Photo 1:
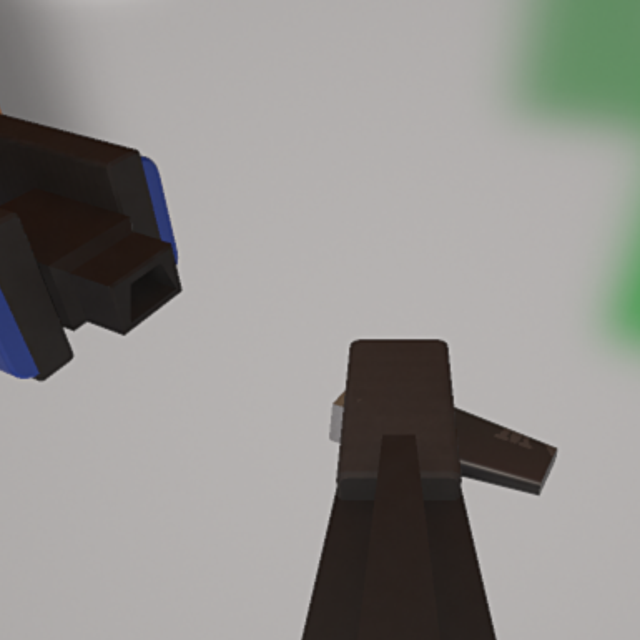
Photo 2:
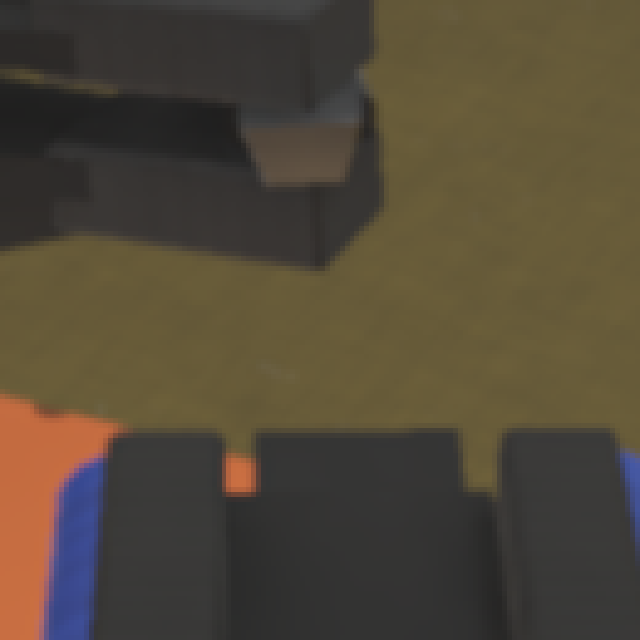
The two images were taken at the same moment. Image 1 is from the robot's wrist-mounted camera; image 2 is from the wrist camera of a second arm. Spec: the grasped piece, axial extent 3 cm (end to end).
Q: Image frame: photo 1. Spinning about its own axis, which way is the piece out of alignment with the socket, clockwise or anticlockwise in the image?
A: It's out clockwise.

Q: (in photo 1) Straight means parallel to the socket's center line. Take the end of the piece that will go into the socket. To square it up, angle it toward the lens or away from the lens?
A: Toward the lens

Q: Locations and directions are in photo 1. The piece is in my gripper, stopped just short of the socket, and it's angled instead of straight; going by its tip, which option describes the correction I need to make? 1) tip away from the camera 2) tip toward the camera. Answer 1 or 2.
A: 2

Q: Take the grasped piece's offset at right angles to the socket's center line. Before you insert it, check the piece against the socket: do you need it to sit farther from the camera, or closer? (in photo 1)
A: Closer

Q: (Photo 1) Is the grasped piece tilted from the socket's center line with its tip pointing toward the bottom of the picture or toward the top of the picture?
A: down

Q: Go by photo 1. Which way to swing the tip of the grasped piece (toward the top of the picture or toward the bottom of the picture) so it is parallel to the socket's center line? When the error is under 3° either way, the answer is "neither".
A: neither
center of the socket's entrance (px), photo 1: (150,289)
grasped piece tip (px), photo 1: (344,405)
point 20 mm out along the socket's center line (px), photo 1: (258,326)
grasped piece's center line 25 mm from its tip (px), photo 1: (512,459)
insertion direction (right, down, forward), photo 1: [-0.90, -0.32, 0.30]
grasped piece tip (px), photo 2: (303,154)
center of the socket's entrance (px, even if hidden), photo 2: (355,482)
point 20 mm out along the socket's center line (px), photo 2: (347,328)
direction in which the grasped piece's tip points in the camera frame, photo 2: [0.01, 0.52, -0.86]
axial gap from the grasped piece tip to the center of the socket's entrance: 35.8 mm
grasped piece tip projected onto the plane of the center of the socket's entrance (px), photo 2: (310,404)
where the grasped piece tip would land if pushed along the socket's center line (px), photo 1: (146,332)

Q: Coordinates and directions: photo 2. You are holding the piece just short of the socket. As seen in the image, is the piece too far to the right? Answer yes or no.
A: No

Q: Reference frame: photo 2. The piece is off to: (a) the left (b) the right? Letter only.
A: a
